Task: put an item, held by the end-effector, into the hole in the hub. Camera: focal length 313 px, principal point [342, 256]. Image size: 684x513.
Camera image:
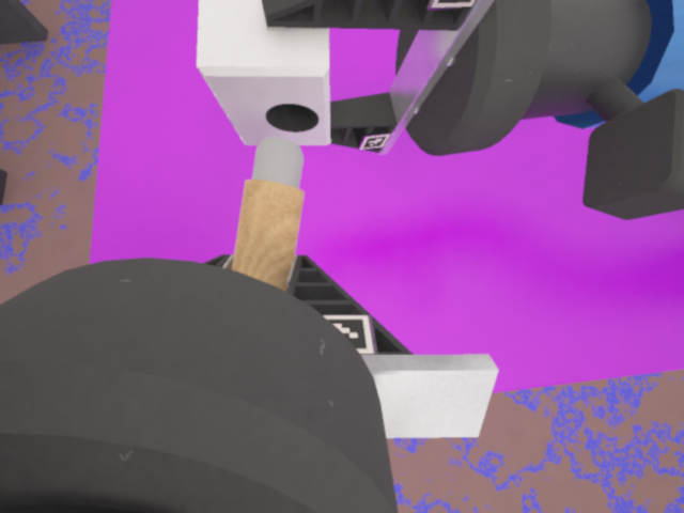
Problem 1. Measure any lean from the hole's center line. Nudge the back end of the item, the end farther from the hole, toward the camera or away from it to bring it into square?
Toward the camera
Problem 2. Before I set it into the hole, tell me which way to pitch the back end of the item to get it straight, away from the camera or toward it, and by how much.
Toward the camera by 9°
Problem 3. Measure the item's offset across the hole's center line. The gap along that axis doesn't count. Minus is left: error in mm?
-4.4 mm
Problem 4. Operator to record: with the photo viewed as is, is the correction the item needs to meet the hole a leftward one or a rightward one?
Rightward
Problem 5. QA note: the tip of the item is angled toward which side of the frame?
Right
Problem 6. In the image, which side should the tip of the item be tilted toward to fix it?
Left
